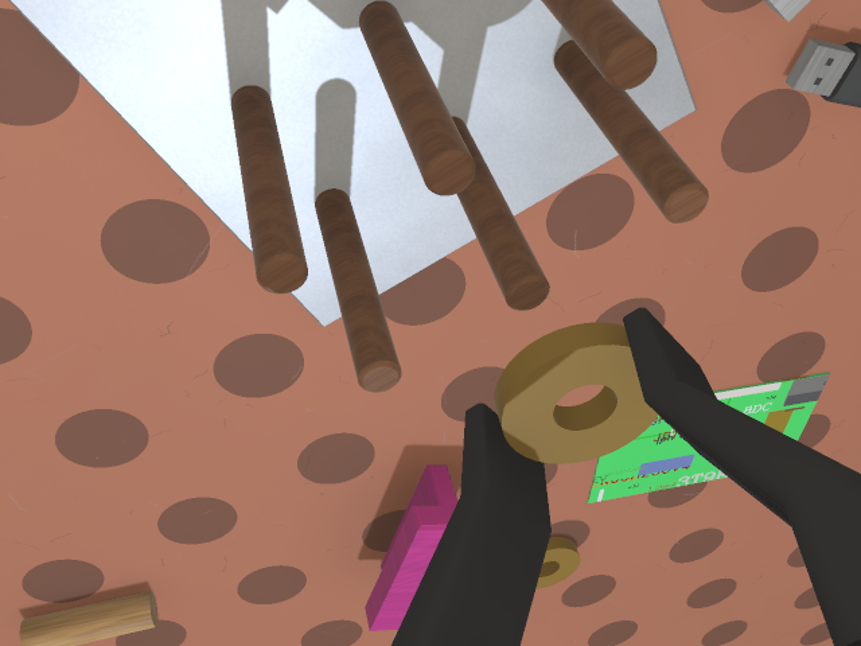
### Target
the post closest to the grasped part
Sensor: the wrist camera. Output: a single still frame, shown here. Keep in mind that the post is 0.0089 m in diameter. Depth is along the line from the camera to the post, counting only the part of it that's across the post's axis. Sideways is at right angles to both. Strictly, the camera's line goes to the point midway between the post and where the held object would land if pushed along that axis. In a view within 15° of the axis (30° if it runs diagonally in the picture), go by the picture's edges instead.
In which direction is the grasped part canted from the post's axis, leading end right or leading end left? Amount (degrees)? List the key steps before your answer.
Leading end at (575, 384)
10 mm back along its center line: (593, 427)
If it were straight, that would be at (596, 427)
The difference has a component of 3.2 px left
At about 6.14 px/mm, that's 3.2 / 6.14 = 0.5 mm
Its tail end leans asin(0.5 / 10) = 3° that way, so its leading end points right
=> 3° right

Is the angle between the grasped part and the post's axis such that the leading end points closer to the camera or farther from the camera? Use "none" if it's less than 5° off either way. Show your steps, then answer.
If it were straight, the grasped part would be seen about 52° from end-on
It's seen about 49° from end-on
Its tail end leans 52 - 49 = 3° closer to the camera, so its leading end points farther from the camera
=> none

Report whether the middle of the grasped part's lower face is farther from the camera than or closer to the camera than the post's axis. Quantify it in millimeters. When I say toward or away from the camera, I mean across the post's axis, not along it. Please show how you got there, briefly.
Leading end at (575, 384), post at (529, 295)
Gap along the axis ≈ 22.9 mm
Pushed straight on, it lands at (533, 298)
Its miss has a component of 4.2 px farther from the camera
Scale that way ≈ 3.67 px/mm
Offset = 4.2 / 3.67 = 1.1 mm
=> 1.1 mm farther

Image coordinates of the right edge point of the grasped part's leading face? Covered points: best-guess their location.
(653, 350)

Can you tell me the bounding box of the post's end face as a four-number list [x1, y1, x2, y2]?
[511, 281, 547, 310]

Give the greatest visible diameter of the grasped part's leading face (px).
168

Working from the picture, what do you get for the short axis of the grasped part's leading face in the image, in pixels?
109

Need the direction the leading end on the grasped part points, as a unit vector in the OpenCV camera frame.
[-0.17, -0.66, 0.74]

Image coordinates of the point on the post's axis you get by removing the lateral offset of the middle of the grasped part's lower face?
(571, 381)

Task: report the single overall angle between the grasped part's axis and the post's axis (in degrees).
4
